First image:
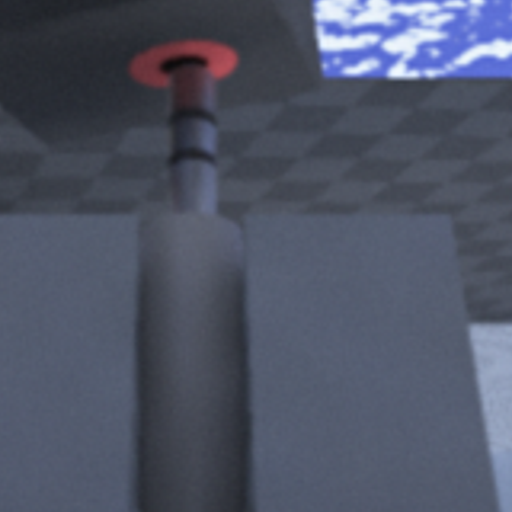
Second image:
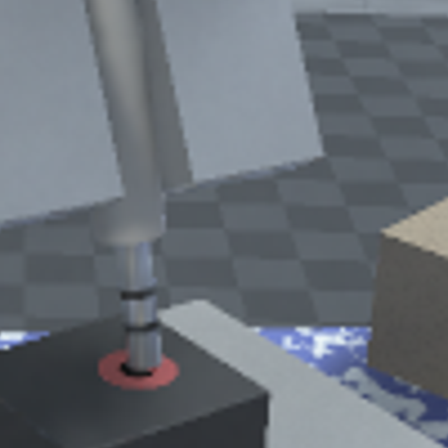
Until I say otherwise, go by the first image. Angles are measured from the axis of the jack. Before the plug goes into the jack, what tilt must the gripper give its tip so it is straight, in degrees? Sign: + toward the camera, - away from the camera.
+12°
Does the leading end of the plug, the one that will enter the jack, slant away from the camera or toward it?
away
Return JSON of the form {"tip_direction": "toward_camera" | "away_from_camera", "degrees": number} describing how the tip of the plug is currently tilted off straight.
{"tip_direction": "away_from_camera", "degrees": 12}
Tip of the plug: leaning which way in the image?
Right
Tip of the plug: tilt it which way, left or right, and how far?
5° to the left
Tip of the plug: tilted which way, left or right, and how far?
5° to the right
